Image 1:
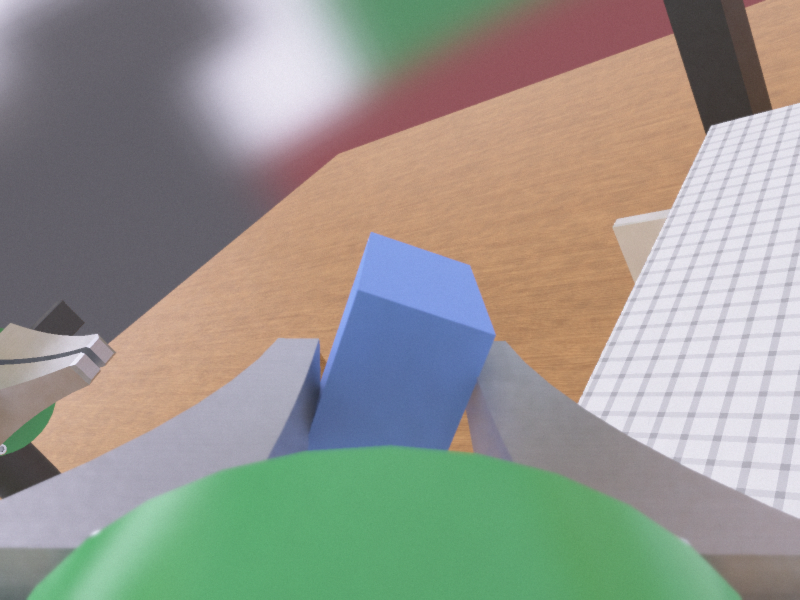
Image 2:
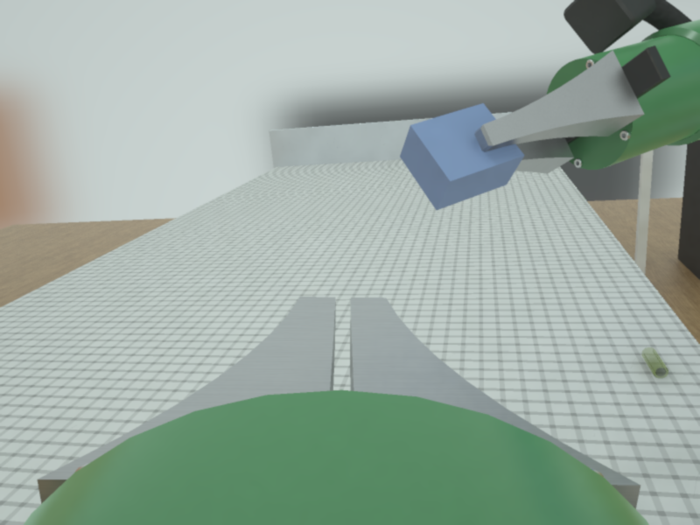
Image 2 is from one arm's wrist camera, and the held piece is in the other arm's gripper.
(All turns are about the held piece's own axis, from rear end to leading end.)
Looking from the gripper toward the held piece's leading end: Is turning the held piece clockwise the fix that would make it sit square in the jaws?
No
